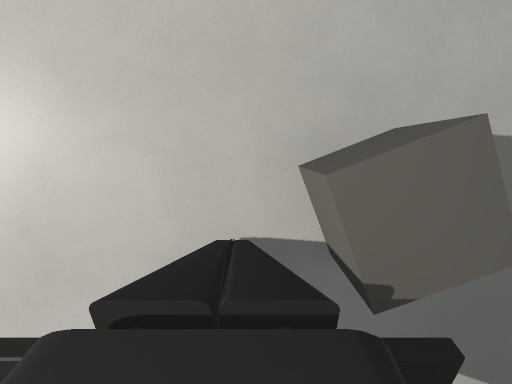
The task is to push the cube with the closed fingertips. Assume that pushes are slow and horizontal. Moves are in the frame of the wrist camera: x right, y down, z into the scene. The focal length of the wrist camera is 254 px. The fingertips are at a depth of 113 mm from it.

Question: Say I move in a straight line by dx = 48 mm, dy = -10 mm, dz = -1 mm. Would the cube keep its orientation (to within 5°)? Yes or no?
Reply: No
